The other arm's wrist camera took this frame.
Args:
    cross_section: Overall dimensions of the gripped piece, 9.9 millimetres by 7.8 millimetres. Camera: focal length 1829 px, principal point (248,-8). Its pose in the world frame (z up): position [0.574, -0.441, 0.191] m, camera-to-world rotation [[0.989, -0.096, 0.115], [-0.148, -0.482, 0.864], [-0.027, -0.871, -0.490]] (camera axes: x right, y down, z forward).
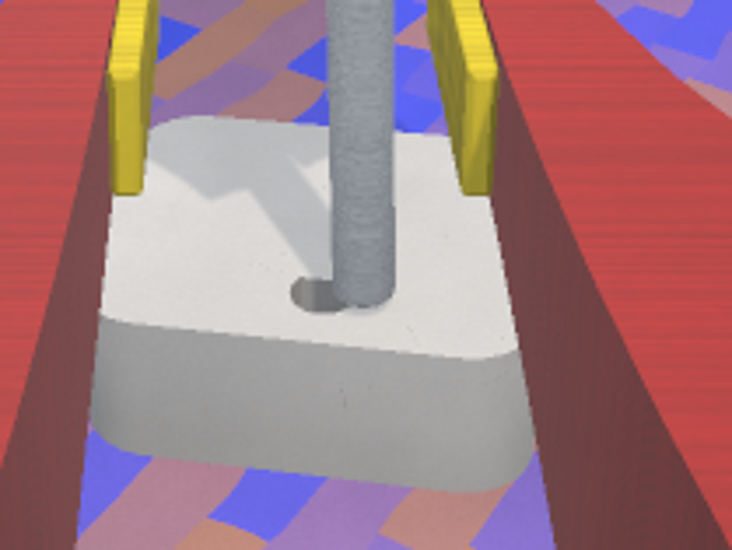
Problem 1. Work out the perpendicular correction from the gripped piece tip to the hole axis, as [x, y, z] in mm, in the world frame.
[-5.9, 3.1, 0.0]
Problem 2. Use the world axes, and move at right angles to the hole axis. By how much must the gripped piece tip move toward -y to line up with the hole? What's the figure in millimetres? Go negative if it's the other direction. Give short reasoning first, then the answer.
Move to the right ≈ -6.4 mm, along [0.98, -0.19, 0.00]
Move away from the viewer ≈ 1.9 mm, along [0.19, 0.98, 0.00]
y: -6.4 × -0.19 + 1.9 × 0.98 = 3.1 mm
So: -3.1
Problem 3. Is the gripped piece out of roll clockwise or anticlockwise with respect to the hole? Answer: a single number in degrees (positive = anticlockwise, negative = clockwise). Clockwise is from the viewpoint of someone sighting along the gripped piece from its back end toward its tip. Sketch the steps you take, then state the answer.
Across its tip, its midline runs from (335,292) to (391,287)
Matched to the hole, that would run from (335,287) to (391,292)
So it's rolled about 16° anticlockwise
So: 16
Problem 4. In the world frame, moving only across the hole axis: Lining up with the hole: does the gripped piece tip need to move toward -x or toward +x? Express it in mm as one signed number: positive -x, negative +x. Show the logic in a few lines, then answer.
Move to the right ≈ -6.4 mm, along [0.98, -0.19, 0.00]
Move away from the viewer ≈ 1.9 mm, along [0.19, 0.98, 0.00]
x: -6.4 × 0.98 + 1.9 × 0.19 = -5.9 mm
So: 5.9
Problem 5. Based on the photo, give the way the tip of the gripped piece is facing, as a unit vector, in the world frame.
[0.01, -0.02, -1.00]
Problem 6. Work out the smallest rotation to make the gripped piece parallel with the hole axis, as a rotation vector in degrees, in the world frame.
[1, 0, 0]
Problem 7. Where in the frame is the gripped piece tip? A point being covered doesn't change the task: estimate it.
(363,290)
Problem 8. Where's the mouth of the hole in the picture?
(323,292)
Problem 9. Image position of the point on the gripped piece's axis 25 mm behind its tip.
(362,158)
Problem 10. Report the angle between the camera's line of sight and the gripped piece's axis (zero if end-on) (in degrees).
53 deg
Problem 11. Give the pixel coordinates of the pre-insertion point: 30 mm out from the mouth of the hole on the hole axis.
(322,137)
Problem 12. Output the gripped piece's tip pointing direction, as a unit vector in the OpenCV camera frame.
[0.04, 0.88, 0.47]
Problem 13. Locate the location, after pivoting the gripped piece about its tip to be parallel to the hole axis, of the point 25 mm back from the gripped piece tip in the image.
(364,160)
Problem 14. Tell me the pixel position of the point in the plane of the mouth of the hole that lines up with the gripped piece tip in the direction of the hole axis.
(363,300)
